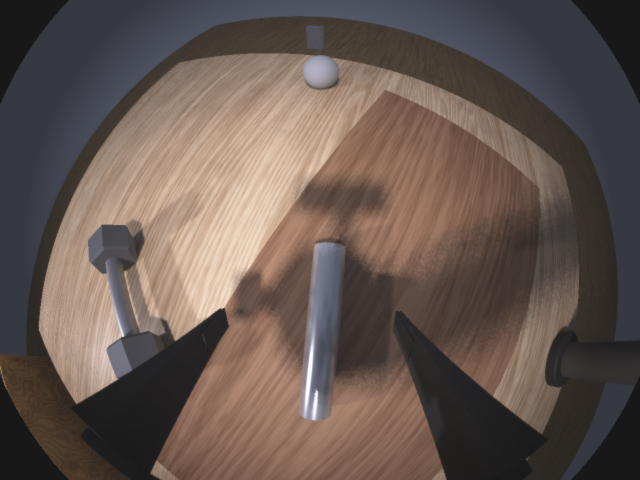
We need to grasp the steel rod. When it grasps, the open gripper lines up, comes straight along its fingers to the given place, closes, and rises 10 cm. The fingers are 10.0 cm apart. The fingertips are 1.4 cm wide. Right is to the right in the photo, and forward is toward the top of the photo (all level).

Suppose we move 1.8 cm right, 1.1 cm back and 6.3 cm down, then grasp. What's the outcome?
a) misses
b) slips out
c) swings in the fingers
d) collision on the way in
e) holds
e

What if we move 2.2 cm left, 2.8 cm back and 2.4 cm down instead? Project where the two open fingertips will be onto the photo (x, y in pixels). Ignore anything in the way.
[215, 350] and [352, 359]

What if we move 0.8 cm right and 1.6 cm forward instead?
[239, 293] and [405, 293]

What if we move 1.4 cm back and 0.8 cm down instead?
[231, 337] and [390, 341]

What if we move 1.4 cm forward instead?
[228, 295] and [393, 297]
